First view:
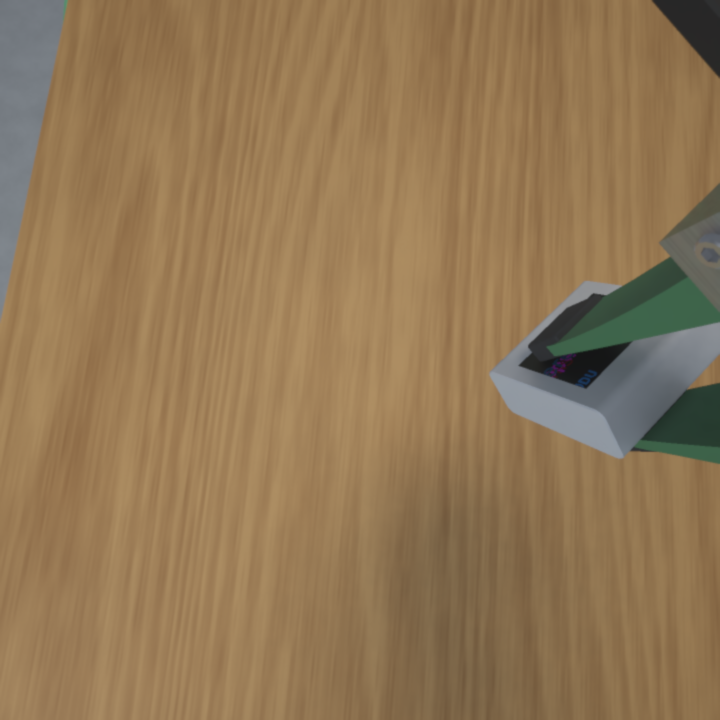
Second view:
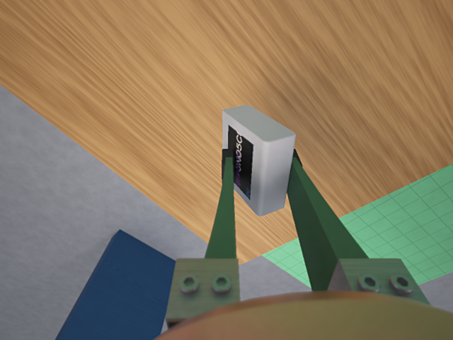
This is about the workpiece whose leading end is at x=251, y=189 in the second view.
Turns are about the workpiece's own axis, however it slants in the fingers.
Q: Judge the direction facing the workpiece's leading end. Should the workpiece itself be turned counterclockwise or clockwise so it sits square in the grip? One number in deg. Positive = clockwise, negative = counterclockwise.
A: -27
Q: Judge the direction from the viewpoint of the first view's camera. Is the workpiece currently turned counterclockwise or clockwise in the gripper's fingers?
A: Clockwise
